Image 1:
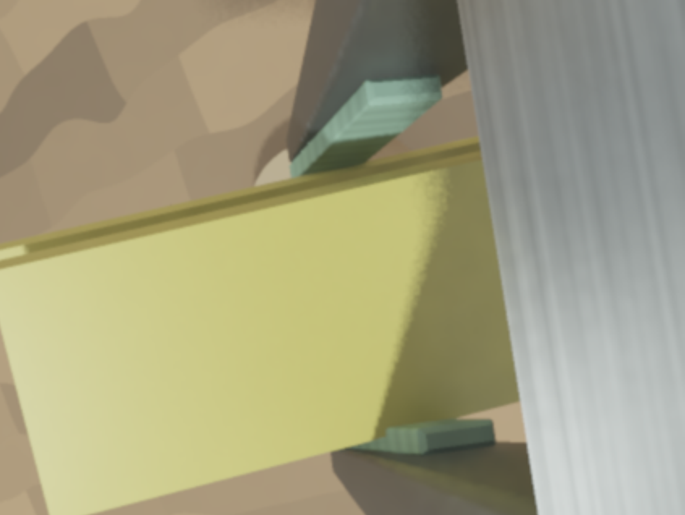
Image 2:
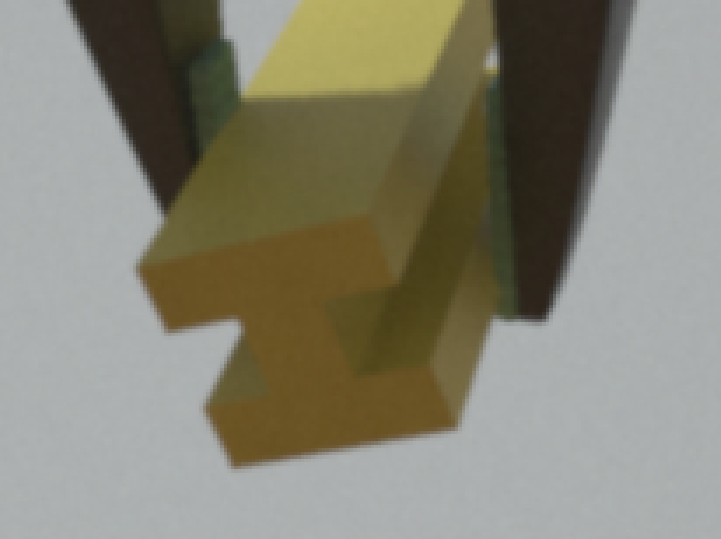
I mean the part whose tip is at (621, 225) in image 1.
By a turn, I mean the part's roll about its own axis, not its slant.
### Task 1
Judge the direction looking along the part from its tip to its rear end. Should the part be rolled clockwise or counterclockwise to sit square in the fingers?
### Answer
Clockwise
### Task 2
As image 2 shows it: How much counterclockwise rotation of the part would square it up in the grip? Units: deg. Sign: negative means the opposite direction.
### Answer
-17
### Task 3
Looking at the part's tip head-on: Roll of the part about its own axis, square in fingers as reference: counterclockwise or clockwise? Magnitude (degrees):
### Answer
Counterclockwise, 17°
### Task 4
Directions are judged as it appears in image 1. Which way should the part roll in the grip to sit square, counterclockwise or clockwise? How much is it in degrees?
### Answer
Counterclockwise, 17°
